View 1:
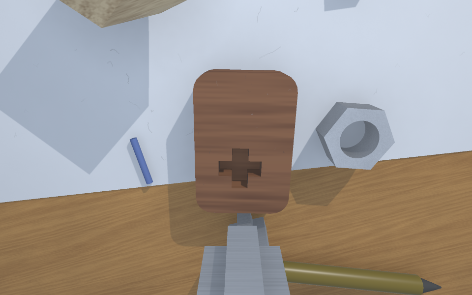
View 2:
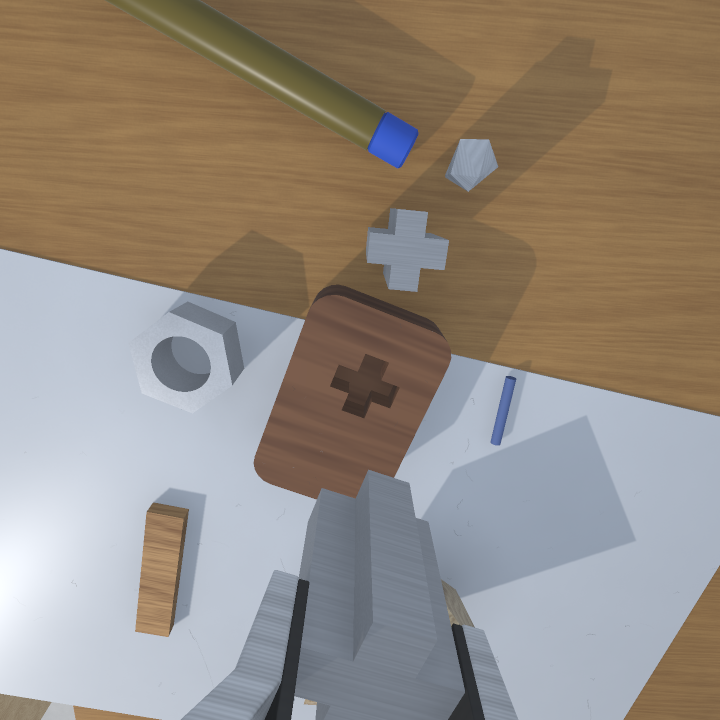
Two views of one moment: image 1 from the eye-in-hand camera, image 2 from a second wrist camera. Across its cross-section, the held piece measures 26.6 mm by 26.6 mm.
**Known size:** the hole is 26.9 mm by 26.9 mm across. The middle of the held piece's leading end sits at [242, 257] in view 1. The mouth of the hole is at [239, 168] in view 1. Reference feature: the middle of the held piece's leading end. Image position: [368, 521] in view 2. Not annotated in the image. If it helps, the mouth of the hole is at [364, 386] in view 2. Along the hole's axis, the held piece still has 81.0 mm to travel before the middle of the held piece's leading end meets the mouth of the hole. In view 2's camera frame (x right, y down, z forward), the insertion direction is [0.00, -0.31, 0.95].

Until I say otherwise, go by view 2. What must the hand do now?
It's lined up and straight, so slide it straight in.
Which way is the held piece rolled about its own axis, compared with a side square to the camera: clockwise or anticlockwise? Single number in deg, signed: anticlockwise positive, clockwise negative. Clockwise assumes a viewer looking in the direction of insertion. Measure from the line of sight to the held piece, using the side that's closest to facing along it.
-22
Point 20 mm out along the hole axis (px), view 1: [240, 182]
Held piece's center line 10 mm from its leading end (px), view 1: [242, 278]
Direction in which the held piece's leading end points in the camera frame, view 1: [0.00, -0.31, 0.95]
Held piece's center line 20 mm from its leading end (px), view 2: [369, 592]
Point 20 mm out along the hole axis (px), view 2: [365, 408]
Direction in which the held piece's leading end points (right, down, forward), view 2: [0.00, -0.31, 0.95]
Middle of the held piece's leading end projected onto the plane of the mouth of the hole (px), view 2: [364, 387]
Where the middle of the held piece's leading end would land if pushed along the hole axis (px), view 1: [240, 168]
